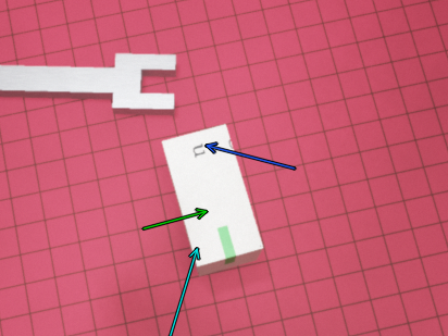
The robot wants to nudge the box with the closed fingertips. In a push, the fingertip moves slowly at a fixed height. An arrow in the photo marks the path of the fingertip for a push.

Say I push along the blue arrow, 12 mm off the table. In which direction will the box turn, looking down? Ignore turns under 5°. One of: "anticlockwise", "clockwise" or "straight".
anticlockwise
